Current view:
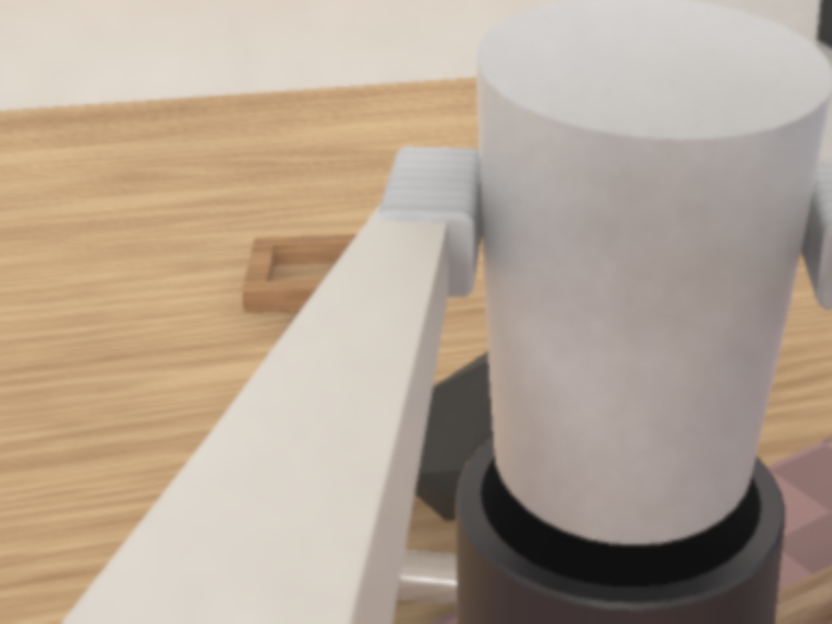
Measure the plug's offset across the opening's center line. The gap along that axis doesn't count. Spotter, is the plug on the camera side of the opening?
Yes

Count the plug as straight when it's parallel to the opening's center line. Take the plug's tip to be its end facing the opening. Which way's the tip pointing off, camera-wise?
Away from the camera.

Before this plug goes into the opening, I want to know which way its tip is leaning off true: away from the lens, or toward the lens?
Away from the lens
